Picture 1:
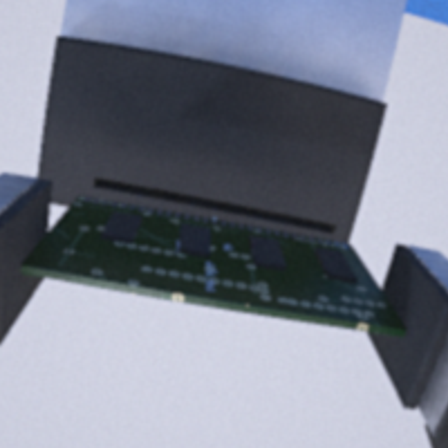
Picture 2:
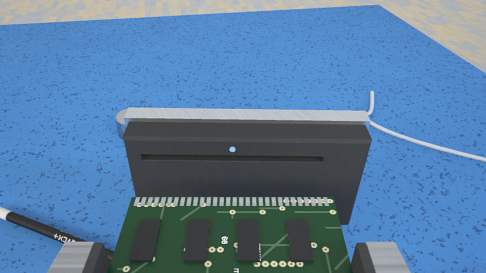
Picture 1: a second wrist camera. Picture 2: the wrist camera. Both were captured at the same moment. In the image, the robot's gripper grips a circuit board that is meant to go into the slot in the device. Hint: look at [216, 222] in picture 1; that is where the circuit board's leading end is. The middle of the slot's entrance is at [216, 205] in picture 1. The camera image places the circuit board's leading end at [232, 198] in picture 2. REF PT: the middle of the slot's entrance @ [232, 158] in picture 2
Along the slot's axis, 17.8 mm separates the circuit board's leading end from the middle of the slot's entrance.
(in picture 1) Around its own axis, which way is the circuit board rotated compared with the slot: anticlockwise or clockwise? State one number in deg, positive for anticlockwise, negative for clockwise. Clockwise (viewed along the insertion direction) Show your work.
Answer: Across its leading end, its midline runs from [83, 199] to [345, 246]
Matched to the slot, that would run from [83, 197] to [345, 248]
So it's rolled about 1° anticlockwise
Answer: +1
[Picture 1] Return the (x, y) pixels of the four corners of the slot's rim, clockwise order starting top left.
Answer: [95, 177], [335, 224], [332, 233], [94, 186]
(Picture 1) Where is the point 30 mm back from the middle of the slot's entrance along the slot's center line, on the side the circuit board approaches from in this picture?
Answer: [218, 247]
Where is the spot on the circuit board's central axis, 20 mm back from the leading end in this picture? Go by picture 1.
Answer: [218, 256]
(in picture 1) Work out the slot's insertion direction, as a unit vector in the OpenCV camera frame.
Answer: [0.01, -0.35, 0.93]
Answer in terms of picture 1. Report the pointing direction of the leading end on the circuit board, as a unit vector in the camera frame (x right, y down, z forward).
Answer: [0.01, -0.35, 0.93]
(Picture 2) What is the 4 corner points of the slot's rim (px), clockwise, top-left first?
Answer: [141, 154], [322, 157], [322, 162], [142, 160]
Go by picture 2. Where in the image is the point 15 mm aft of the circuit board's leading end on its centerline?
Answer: [231, 236]
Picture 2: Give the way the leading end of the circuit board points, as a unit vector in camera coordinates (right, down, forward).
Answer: [0.00, -0.60, 0.80]
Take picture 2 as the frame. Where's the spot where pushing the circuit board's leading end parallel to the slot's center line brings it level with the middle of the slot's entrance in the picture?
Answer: [233, 161]
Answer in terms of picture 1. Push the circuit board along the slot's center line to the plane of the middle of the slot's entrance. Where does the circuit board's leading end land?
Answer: [215, 200]
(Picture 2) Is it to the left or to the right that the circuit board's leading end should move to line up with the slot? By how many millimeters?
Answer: 0.4 mm left
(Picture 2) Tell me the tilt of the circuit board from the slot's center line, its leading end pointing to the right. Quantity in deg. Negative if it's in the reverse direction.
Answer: 0
